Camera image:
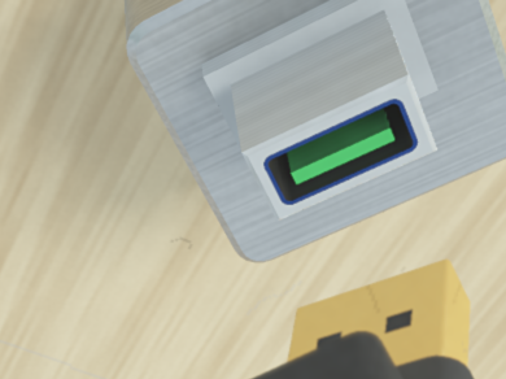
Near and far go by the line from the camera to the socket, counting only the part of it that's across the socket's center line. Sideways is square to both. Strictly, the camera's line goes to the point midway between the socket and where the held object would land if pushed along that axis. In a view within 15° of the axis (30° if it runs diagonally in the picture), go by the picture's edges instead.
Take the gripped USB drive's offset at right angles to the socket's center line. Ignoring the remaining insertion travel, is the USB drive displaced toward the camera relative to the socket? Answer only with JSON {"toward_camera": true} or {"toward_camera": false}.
{"toward_camera": true}
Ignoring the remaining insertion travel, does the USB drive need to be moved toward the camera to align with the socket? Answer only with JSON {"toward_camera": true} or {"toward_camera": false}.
{"toward_camera": false}
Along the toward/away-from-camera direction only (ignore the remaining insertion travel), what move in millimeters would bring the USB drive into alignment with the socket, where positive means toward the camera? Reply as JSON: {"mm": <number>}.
{"mm": -4}
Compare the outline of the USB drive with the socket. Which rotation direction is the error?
Counterclockwise
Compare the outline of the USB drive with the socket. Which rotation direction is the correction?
Clockwise
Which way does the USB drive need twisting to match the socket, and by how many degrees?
Clockwise, 4°
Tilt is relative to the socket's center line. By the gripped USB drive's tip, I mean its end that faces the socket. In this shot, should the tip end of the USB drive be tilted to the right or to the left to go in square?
It should be tilted to the left.
